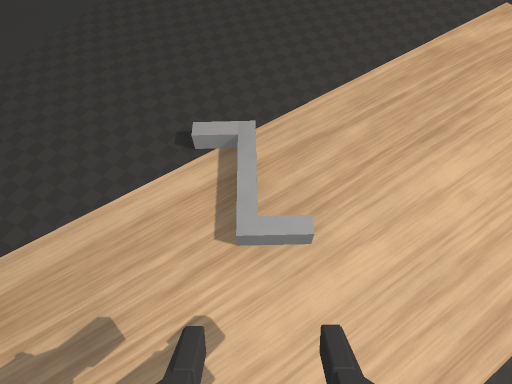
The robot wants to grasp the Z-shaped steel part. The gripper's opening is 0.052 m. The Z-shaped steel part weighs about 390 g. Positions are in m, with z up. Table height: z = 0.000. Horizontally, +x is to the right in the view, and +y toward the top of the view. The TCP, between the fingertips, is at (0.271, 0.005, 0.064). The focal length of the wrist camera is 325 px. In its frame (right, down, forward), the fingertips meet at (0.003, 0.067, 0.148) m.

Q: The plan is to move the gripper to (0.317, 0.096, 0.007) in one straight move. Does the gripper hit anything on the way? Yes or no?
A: Yes

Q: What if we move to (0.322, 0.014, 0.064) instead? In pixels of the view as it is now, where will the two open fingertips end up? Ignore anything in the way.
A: (314, 319) and (426, 318)

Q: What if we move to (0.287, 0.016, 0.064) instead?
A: (240, 315) and (350, 313)
